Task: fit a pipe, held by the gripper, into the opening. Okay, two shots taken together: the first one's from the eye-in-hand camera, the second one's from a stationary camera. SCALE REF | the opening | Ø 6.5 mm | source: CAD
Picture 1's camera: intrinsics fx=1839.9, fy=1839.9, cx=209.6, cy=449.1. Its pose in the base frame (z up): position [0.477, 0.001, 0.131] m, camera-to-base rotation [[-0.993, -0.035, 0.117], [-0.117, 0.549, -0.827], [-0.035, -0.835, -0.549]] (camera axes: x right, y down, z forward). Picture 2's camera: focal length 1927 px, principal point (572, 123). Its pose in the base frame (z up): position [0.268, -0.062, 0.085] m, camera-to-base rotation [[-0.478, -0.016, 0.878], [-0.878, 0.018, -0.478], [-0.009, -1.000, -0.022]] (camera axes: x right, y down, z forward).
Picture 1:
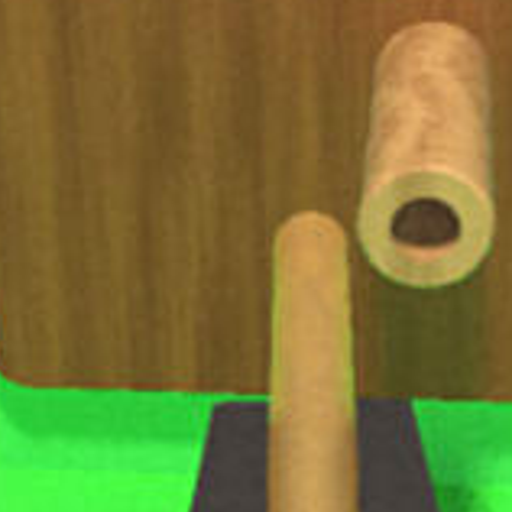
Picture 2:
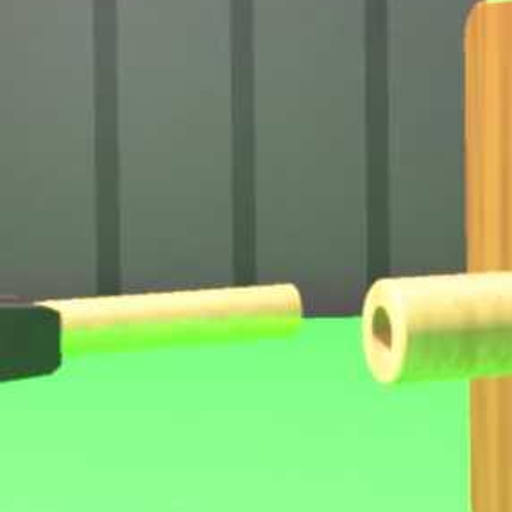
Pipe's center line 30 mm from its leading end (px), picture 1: (312, 431)

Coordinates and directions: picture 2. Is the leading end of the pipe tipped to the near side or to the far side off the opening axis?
Far side

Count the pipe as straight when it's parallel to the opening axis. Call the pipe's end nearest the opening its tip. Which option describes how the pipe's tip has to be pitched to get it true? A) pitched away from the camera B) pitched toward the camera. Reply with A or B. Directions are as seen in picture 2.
B
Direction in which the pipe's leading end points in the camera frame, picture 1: [0.04, -0.55, 0.83]

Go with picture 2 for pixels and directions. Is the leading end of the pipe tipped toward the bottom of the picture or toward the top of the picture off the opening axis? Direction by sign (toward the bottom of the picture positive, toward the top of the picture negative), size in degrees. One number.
-1
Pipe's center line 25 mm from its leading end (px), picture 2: (87, 327)
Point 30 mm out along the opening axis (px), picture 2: (129, 352)

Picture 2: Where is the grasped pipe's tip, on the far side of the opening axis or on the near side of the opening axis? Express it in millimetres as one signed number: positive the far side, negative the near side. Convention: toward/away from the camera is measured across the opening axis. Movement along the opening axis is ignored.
9.5
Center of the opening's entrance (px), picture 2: (381, 332)
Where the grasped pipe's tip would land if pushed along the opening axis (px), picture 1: (316, 206)
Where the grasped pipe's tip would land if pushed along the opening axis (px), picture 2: (349, 307)
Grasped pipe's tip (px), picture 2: (290, 311)
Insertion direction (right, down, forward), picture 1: [0.12, -0.55, 0.83]
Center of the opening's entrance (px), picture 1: (425, 229)
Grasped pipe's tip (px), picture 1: (310, 245)
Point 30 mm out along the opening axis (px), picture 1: (417, 404)

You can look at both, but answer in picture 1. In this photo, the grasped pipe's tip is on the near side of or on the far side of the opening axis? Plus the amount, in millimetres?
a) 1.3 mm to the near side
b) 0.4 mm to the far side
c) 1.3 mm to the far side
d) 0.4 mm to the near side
a

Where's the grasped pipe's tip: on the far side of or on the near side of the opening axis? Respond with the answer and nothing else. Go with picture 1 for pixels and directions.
Near side
